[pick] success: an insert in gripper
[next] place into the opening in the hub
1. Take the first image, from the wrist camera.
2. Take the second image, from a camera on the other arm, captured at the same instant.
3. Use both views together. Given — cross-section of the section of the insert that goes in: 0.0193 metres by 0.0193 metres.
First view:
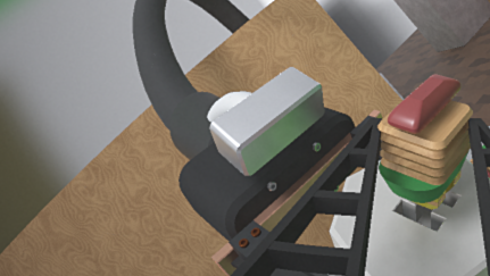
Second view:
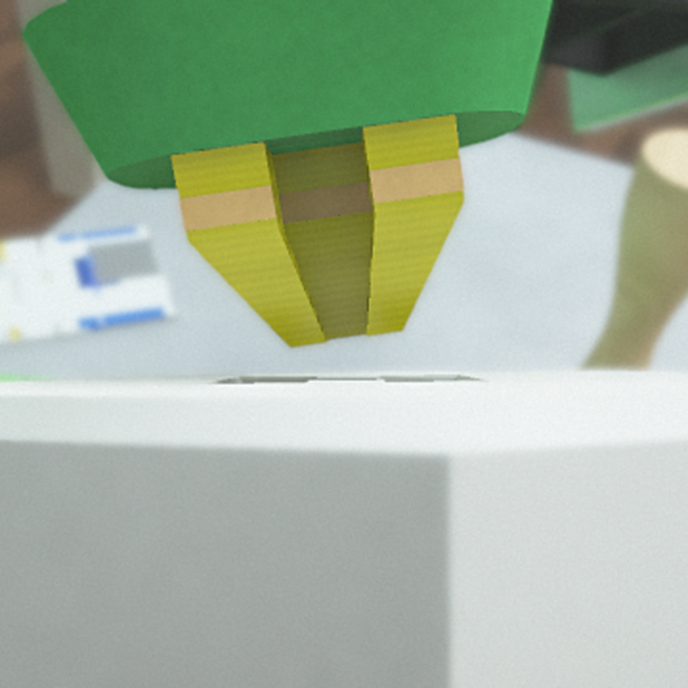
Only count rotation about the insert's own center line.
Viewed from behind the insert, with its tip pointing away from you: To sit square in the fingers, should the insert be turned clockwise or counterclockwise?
Counterclockwise
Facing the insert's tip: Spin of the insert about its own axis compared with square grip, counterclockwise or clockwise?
Counterclockwise
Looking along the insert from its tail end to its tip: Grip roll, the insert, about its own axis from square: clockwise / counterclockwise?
Clockwise
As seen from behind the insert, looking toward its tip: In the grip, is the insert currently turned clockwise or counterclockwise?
Clockwise
